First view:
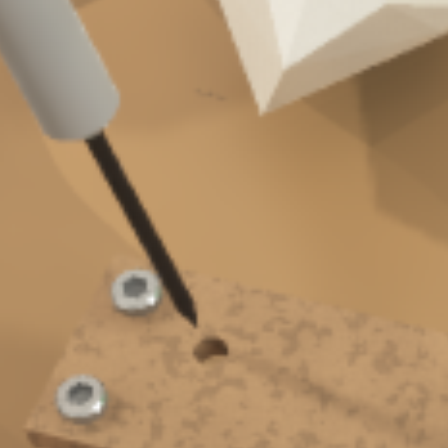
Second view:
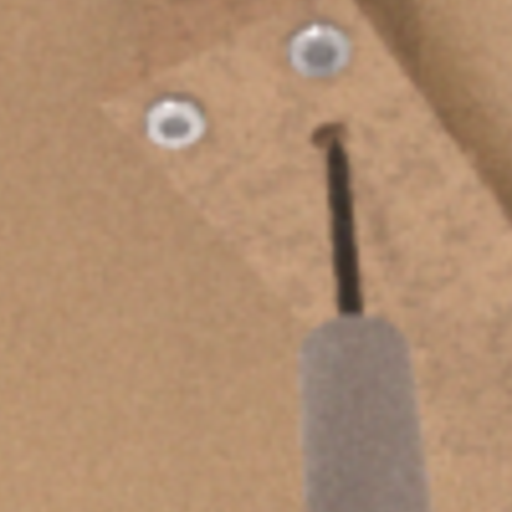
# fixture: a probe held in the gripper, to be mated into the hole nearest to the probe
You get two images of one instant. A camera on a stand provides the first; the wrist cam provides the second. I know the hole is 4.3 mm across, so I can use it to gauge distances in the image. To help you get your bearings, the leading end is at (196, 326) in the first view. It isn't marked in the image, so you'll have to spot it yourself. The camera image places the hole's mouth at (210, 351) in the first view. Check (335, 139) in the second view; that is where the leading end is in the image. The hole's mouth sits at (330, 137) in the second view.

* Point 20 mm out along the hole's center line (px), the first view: (179, 250)
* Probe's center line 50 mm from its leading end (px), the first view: (31, 21)
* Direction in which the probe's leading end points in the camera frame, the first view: [0.24, 0.58, 0.78]
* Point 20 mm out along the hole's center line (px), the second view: (351, 278)
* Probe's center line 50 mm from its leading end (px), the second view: (364, 469)
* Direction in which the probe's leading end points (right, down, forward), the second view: [-0.08, -0.62, 0.78]
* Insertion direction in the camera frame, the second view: [-0.14, -0.78, 0.61]
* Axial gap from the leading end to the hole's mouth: 3 mm
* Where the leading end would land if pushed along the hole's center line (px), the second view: (332, 121)
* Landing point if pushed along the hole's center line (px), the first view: (200, 340)

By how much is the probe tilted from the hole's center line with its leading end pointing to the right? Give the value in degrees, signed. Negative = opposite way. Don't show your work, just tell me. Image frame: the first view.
8

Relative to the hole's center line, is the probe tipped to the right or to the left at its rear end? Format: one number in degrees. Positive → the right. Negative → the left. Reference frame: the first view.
-8

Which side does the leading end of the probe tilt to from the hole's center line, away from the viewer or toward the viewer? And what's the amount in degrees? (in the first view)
Toward, 10°
